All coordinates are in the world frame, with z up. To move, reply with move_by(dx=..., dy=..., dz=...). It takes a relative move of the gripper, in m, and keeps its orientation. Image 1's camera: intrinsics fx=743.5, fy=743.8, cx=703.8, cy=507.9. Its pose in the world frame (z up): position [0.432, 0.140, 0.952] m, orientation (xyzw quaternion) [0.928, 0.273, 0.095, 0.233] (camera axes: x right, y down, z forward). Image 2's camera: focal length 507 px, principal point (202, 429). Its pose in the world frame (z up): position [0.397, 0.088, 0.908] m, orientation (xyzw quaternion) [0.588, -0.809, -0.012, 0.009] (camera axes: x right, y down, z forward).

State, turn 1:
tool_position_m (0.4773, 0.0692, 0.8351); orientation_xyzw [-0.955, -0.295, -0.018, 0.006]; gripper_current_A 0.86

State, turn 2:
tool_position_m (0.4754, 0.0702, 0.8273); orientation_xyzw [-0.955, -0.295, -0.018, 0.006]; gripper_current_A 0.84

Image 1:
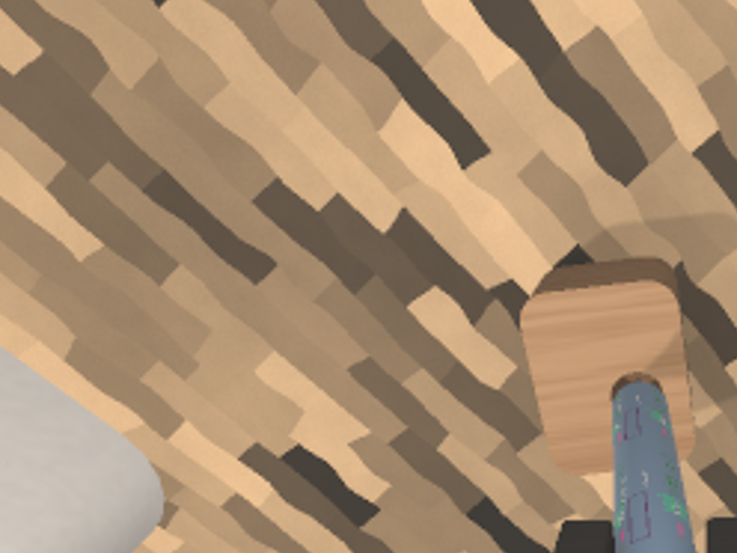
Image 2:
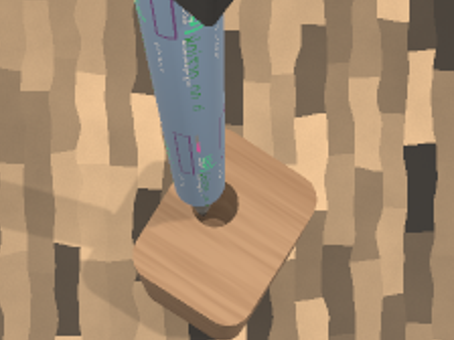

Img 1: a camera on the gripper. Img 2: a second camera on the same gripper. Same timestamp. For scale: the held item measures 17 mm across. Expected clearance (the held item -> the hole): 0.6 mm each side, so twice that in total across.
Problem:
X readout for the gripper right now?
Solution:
0.4754

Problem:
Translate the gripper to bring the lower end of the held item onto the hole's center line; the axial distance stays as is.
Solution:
move_by(dx=0.0035, dy=-0.0059, dz=0.0000)

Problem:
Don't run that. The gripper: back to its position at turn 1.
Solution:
move_by(dx=0.0019, dy=-0.0010, dz=0.0078)

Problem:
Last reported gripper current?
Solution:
0.84 A
